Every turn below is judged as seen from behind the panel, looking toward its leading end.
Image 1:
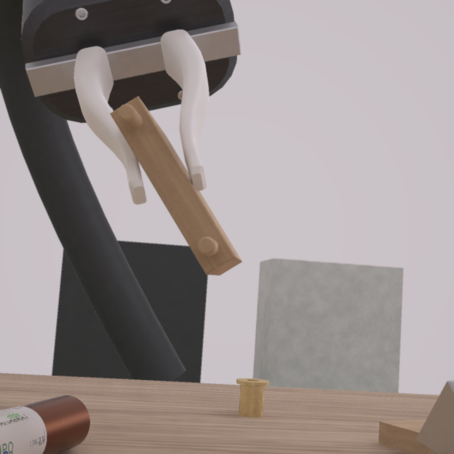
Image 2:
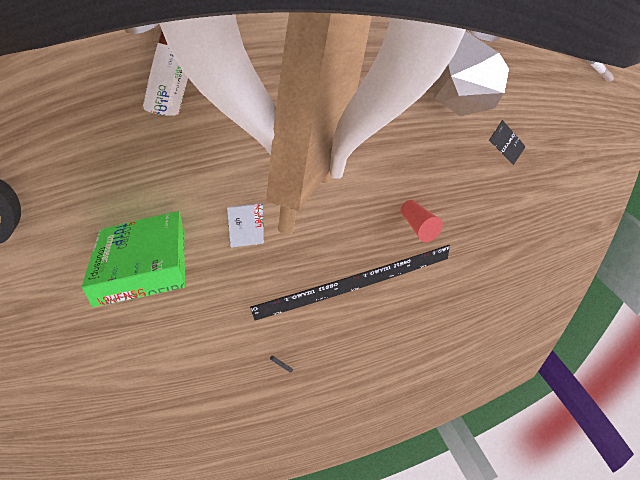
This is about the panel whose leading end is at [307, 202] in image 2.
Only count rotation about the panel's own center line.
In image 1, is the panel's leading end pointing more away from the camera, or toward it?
Toward
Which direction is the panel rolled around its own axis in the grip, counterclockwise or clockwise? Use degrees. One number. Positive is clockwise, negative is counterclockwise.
18
